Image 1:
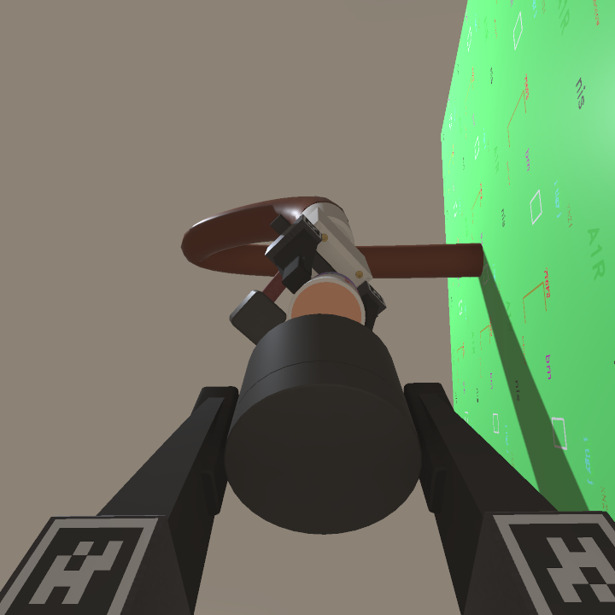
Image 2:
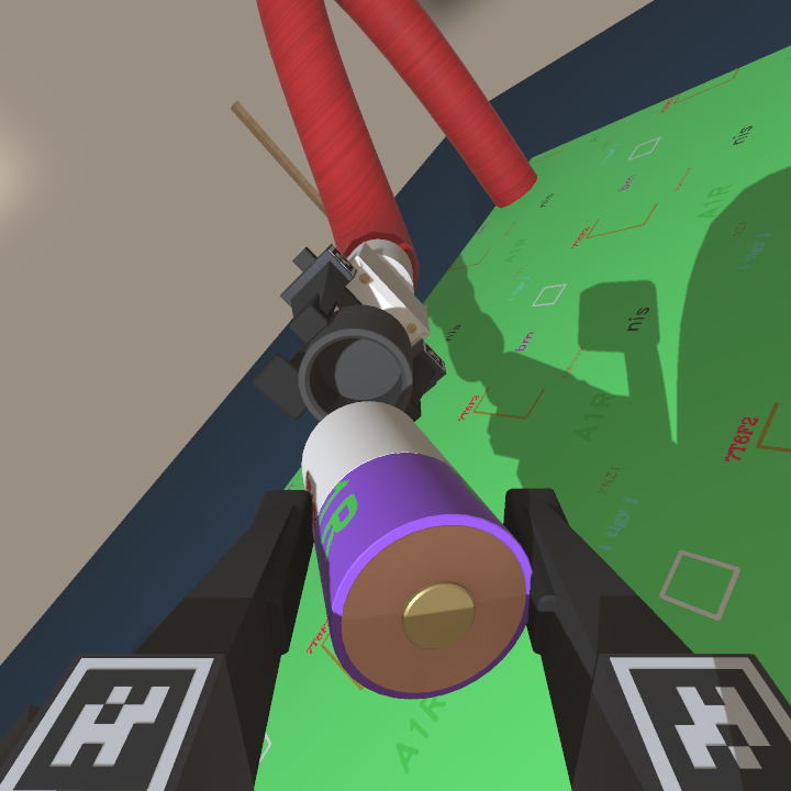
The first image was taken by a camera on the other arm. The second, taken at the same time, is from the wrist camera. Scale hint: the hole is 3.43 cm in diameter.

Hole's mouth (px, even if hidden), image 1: (320, 379)
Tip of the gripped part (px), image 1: (326, 317)
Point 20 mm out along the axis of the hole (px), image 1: (319, 345)
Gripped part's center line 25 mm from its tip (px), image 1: (328, 309)
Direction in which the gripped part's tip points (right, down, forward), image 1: [-0.09, 0.13, -0.99]
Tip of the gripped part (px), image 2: (365, 461)
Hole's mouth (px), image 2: (355, 384)
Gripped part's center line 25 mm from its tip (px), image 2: (386, 504)
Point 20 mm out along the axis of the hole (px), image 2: (350, 408)
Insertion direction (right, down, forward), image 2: [0.02, -0.42, 0.91]
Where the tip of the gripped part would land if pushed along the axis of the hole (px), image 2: (375, 377)
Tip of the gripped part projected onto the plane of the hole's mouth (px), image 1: (331, 401)
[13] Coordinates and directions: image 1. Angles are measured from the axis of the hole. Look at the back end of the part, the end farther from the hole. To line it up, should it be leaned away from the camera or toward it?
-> Toward it
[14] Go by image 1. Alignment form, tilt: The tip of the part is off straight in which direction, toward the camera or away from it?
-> The tip is off straight by 16.6° toward the camera.
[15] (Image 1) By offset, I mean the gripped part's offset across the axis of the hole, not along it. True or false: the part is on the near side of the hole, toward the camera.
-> False
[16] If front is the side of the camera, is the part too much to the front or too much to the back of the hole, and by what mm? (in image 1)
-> Too much to the back, 7.5 mm.
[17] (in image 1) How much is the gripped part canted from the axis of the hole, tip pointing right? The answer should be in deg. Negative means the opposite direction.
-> -3.2
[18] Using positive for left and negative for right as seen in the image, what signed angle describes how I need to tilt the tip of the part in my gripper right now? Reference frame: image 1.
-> -3.2°
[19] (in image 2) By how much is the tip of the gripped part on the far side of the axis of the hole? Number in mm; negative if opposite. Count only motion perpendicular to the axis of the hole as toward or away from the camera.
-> -4.2
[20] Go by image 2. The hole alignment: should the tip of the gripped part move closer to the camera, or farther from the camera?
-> Farther
